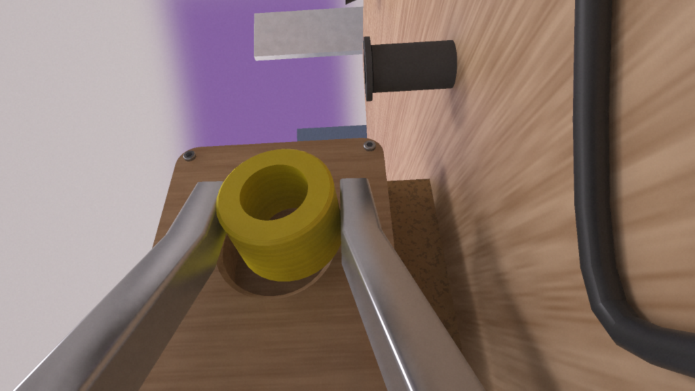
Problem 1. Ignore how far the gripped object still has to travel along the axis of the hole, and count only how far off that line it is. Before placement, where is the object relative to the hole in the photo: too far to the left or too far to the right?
It's too far to the right.
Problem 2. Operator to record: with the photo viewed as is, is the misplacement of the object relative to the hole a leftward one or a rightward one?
Rightward
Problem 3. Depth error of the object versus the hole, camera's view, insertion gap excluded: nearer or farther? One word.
nearer
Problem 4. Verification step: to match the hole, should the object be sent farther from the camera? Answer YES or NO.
YES
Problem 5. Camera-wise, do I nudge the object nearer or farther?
farther
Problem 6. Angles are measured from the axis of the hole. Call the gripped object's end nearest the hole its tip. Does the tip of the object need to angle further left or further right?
Further left
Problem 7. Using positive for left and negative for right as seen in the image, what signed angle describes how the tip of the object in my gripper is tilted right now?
-4°
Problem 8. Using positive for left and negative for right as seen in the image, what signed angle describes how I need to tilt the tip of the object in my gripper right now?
4°
